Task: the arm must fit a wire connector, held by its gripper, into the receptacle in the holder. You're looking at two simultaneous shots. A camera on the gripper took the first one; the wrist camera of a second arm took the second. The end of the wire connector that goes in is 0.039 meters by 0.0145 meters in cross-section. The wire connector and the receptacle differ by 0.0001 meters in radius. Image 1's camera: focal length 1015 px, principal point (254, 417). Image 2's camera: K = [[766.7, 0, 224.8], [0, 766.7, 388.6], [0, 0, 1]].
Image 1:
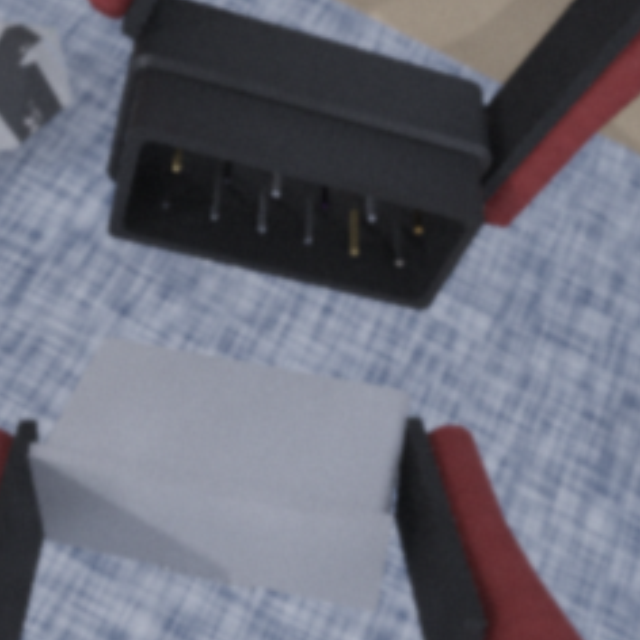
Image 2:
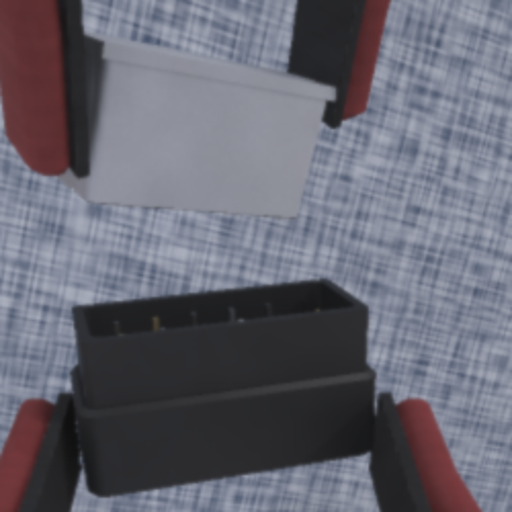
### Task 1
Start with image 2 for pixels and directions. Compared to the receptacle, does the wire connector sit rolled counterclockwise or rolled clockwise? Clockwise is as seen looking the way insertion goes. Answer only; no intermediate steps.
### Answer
Counterclockwise
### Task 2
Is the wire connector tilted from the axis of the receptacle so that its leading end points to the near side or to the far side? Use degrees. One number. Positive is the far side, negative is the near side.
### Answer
+3
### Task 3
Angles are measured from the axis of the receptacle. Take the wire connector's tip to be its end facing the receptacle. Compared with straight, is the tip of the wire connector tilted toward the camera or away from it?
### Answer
The tip is tilted 3° away from the camera.
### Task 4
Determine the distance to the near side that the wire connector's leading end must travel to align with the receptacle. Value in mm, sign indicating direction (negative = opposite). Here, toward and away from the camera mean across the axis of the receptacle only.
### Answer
+17.7
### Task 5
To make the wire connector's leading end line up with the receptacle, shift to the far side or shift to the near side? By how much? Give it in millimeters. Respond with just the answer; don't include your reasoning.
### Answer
17.7 mm to the near side
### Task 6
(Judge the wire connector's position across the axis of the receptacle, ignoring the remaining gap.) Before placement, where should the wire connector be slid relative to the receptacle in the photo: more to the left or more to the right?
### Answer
It should be slid more to the right.
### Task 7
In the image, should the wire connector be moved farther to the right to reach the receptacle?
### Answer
Yes
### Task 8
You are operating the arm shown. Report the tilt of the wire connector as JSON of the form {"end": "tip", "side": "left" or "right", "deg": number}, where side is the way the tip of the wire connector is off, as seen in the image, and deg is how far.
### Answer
{"end": "tip", "side": "left", "deg": 14}
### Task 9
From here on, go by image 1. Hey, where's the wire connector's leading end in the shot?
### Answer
(252, 403)
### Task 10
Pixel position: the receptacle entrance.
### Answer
(292, 226)
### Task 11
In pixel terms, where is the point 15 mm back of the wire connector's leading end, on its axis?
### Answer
(219, 491)
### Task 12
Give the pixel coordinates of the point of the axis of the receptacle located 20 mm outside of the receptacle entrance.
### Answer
(286, 357)
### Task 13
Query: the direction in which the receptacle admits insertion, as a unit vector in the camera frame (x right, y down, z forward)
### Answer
[0.05, -0.81, 0.58]
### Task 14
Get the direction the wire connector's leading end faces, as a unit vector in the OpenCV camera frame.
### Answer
[0.25, -0.69, 0.68]
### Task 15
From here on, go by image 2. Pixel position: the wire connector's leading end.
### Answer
(181, 199)
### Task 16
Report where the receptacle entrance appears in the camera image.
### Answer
(216, 307)
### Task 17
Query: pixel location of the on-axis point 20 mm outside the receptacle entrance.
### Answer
(210, 170)
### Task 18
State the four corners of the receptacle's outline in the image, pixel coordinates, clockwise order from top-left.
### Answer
(82, 307), (321, 281), (357, 306), (90, 338)
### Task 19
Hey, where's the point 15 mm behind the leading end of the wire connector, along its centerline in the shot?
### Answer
(199, 104)
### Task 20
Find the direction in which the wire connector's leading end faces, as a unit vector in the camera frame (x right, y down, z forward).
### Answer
[-0.21, 0.88, 0.43]
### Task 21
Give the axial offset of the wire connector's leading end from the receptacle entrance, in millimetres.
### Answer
13.4
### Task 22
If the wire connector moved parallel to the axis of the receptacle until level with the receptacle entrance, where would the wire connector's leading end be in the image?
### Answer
(186, 277)
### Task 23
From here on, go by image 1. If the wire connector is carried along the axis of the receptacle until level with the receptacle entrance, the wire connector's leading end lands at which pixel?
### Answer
(257, 323)
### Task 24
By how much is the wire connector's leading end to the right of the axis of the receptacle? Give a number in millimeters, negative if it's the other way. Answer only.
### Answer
-3.6
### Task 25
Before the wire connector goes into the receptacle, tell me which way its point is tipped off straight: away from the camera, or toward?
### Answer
Away
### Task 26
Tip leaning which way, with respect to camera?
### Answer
Away from the camera.
